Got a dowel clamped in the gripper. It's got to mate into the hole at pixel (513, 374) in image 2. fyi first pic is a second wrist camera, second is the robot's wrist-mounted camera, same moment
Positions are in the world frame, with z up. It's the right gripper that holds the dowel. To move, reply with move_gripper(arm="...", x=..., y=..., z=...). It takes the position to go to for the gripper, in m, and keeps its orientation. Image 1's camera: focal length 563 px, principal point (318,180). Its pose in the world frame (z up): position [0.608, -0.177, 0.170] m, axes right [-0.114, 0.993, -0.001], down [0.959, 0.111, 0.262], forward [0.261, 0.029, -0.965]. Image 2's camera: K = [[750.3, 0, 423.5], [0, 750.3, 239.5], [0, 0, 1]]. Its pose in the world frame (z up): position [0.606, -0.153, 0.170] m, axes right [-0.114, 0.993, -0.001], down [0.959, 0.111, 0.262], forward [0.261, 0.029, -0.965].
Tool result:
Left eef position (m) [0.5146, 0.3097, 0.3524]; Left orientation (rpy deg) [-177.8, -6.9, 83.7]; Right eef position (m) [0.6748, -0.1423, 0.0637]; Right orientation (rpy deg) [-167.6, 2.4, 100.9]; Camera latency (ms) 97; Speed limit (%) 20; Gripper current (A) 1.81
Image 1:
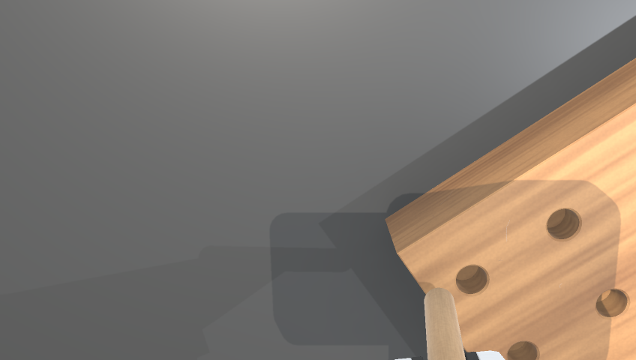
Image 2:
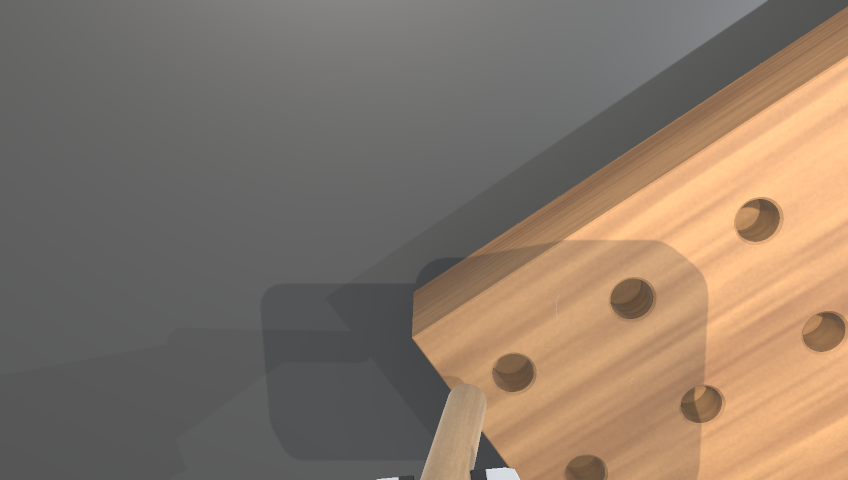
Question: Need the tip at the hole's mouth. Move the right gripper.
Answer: move_gripper(arm="right", x=0.6696, y=-0.1333, z=0.0602)
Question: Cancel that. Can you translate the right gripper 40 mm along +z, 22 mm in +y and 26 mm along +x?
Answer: move_gripper(arm="right", x=0.7008, y=-0.1203, z=0.1037)
